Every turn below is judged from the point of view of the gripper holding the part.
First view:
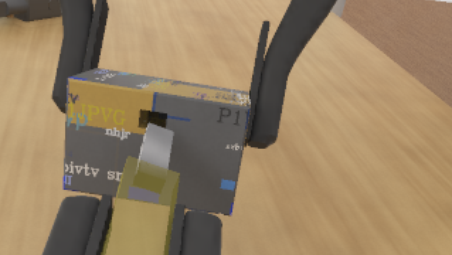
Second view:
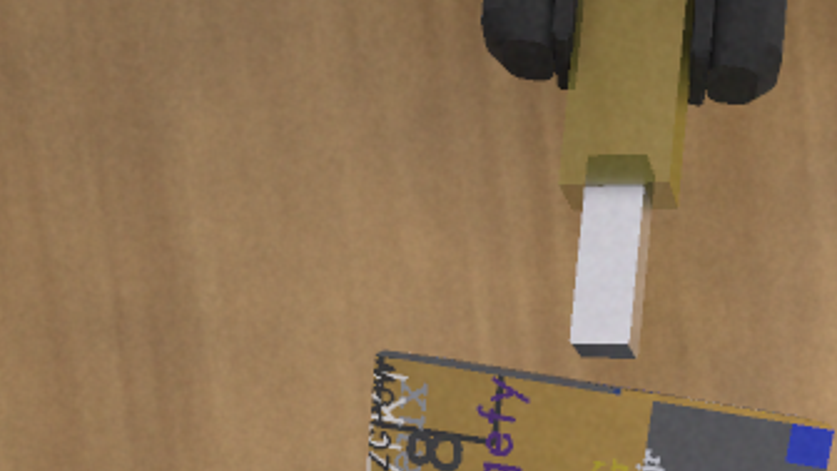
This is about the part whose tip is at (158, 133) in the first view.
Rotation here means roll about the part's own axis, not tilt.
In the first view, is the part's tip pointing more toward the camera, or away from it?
away
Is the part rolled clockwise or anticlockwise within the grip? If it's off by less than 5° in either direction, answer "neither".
clockwise
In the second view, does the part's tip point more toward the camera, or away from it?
toward
